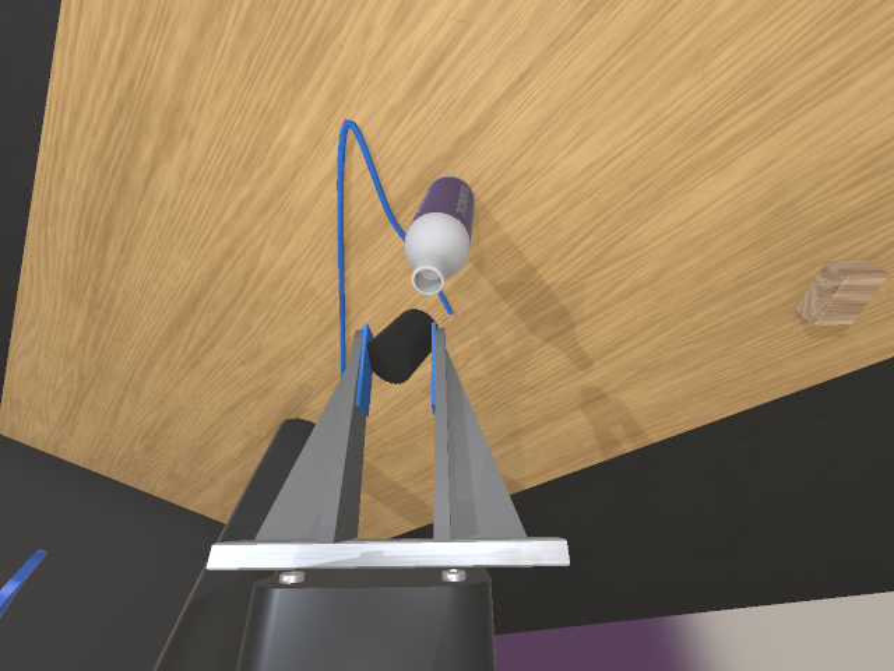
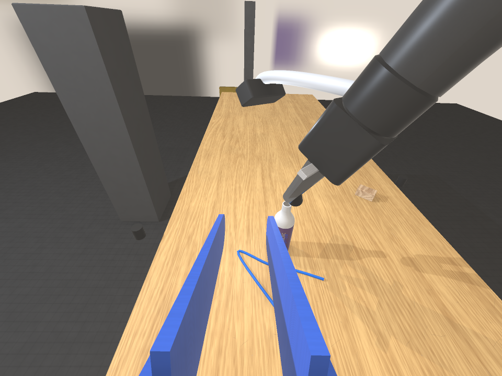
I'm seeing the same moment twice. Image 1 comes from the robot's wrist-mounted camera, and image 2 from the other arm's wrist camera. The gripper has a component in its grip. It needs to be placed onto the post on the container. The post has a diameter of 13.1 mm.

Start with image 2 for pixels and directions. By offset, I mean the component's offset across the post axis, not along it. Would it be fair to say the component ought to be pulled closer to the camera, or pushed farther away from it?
pushed

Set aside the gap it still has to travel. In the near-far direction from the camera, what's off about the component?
It's too near the camera.

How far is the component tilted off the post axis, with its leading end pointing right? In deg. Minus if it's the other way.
13

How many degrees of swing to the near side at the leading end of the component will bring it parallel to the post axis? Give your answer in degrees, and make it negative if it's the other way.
15

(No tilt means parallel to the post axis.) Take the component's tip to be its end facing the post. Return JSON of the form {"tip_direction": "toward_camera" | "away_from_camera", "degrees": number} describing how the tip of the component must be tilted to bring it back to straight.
{"tip_direction": "toward_camera", "degrees": 15}

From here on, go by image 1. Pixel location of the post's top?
(427, 281)

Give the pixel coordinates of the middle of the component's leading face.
(419, 329)

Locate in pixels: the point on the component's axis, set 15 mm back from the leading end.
(398, 350)

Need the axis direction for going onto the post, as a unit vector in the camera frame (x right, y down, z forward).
[0.09, -0.62, 0.78]

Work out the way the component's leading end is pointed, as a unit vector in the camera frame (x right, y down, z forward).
[0.41, -0.50, 0.76]

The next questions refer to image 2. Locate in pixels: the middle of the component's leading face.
(295, 201)

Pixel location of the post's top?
(287, 203)

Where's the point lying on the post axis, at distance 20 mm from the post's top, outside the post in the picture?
(289, 192)

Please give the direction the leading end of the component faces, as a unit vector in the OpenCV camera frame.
[0.26, 0.64, 0.72]

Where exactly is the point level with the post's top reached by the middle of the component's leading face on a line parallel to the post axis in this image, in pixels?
(294, 209)

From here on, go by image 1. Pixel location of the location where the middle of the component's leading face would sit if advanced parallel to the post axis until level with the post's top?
(424, 308)

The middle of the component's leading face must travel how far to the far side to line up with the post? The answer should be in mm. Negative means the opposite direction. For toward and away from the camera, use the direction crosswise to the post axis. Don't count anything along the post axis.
-12.9

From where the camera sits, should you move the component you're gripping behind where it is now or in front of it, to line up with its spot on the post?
In front
